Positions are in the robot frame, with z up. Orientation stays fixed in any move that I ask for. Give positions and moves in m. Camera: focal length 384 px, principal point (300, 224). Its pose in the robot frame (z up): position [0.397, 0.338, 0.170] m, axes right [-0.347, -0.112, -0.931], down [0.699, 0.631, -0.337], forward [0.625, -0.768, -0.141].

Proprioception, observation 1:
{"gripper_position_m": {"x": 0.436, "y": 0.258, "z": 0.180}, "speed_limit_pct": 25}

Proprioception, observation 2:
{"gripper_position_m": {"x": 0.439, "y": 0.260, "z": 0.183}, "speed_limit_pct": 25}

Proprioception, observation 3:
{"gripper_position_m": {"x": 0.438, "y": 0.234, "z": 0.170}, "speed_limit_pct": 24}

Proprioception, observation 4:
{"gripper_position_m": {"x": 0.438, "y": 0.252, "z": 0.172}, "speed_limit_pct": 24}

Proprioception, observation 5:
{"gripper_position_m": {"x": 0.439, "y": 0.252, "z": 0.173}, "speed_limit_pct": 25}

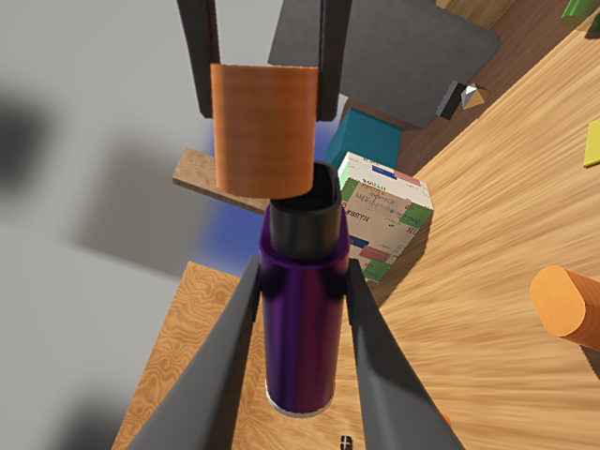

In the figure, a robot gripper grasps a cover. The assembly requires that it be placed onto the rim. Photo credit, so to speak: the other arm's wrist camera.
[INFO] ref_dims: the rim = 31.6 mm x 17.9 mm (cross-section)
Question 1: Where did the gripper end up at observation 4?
{"x": 0.438, "y": 0.252, "z": 0.172}
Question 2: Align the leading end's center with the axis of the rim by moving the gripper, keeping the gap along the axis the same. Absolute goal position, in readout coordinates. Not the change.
{"x": 0.436, "y": 0.248, "z": 0.164}
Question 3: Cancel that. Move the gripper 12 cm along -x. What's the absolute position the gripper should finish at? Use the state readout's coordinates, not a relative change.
{"x": 0.319, "y": 0.252, "z": 0.173}
